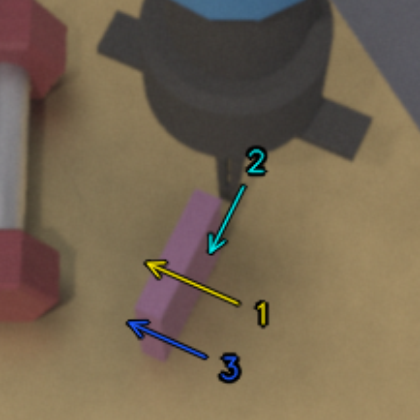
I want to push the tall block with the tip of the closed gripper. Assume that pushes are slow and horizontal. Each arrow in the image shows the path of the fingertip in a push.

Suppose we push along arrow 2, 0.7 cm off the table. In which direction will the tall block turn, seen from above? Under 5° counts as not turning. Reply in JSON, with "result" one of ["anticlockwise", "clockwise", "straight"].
{"result": "straight"}
